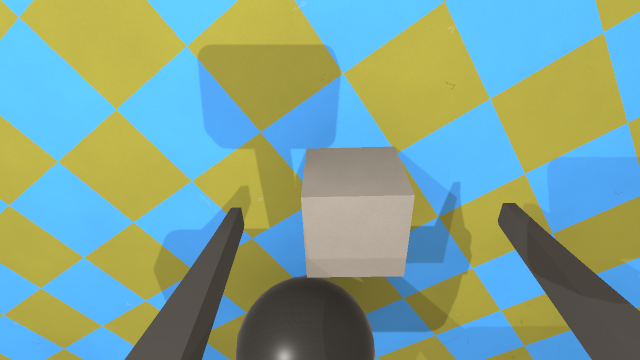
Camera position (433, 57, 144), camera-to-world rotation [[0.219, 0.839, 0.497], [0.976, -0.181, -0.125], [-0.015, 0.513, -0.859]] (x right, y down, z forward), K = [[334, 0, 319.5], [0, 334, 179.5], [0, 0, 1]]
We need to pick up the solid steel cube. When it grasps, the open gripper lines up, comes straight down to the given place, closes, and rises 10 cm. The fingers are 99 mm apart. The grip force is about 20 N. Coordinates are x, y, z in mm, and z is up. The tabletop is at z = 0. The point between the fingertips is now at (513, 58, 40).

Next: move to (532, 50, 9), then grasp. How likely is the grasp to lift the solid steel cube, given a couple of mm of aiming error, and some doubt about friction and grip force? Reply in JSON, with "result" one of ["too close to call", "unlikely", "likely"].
{"result": "likely"}

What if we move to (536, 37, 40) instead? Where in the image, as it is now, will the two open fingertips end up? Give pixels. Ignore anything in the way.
(215, 267) and (446, 264)

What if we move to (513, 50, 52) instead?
(216, 242) and (494, 238)

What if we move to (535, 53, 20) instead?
(258, 229) and (468, 226)

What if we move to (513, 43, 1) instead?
(230, 174) and (432, 170)

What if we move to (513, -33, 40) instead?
(39, 251) and (271, 248)

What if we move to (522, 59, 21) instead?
(261, 208) and (483, 204)

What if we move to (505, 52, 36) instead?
(225, 197) and (482, 192)
